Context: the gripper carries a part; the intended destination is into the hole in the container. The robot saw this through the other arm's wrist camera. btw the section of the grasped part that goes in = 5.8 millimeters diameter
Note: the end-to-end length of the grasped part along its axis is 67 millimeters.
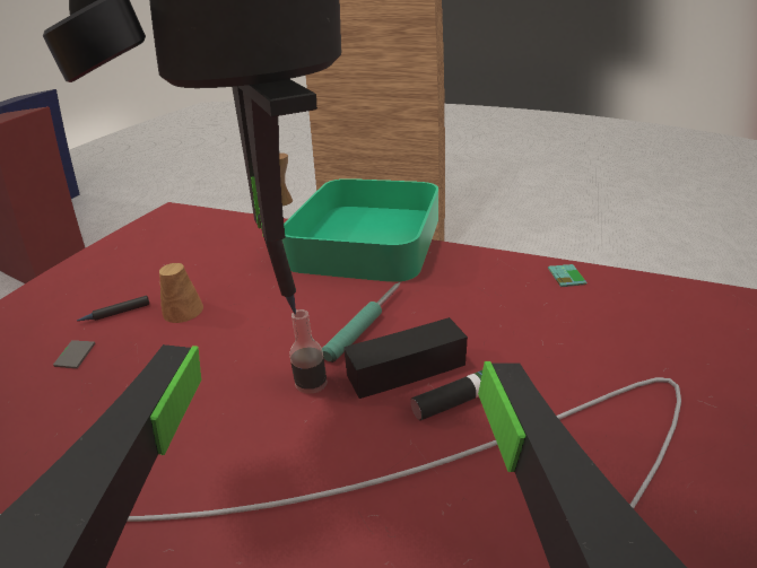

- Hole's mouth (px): [299, 314]
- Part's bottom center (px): [295, 313]
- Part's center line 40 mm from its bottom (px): [278, 257]
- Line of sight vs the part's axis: 50°
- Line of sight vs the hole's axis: 56°
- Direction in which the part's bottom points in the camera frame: [0.14, 0.82, 0.56]
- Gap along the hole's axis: 1.3 mm
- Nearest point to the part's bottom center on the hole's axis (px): [299, 312]
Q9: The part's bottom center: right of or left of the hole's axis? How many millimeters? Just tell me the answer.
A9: Left, 2.6 mm
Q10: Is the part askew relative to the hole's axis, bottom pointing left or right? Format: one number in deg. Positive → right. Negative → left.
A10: 6
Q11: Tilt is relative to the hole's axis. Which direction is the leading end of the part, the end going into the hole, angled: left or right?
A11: right
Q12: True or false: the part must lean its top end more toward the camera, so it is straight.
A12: False
